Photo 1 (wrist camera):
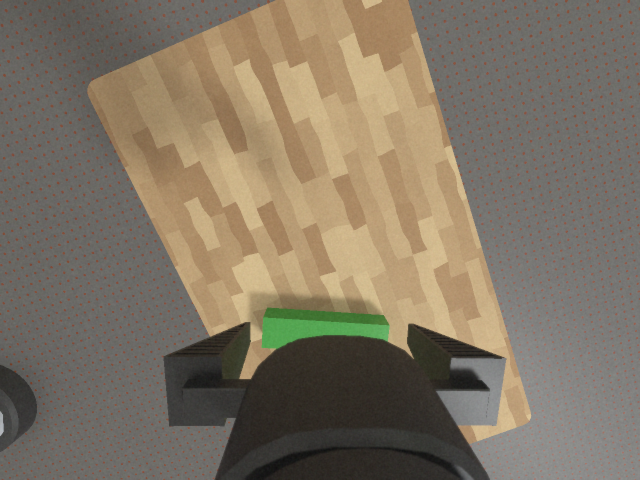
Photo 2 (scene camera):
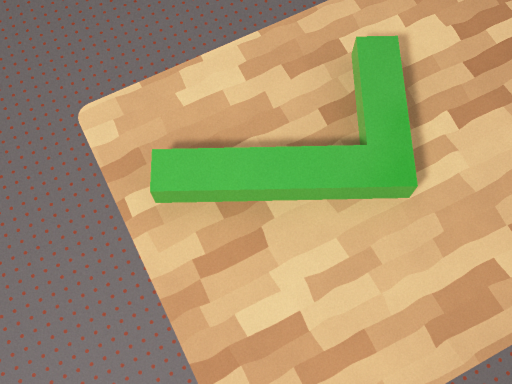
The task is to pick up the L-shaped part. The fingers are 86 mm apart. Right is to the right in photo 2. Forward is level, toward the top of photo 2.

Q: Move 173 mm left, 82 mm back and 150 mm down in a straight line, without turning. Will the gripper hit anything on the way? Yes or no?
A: Yes
